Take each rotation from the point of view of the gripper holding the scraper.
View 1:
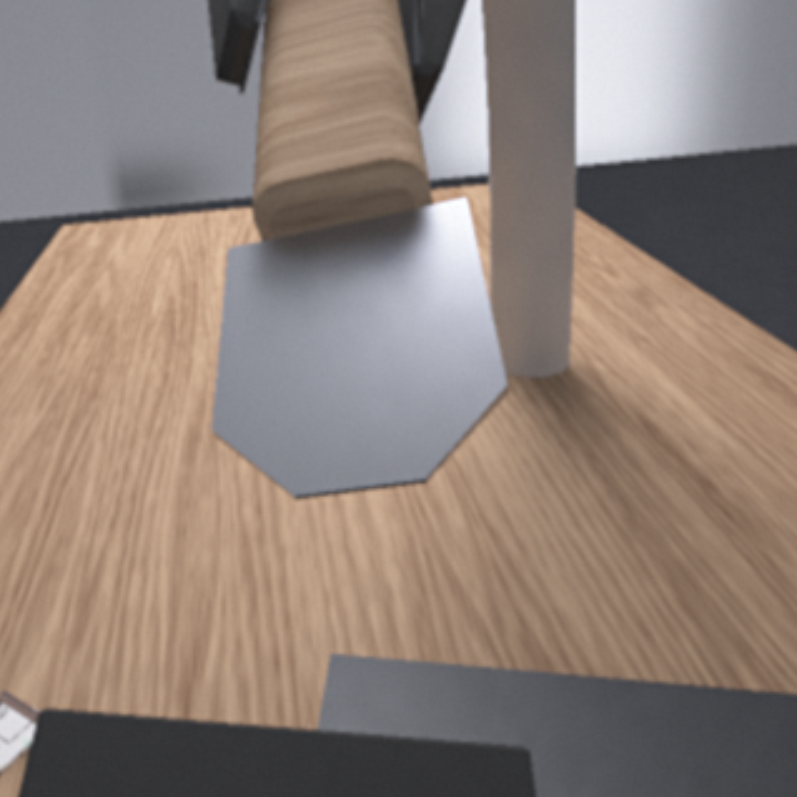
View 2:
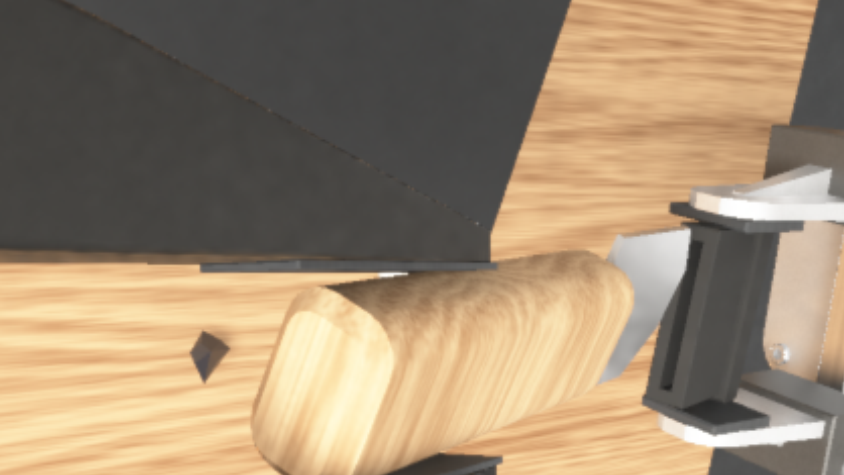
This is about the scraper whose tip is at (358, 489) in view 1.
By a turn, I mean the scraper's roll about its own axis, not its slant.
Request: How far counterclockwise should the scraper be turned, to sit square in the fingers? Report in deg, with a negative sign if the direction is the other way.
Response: +30
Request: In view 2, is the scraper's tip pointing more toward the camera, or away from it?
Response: Away
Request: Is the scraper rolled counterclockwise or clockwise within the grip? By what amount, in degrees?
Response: 30° clockwise
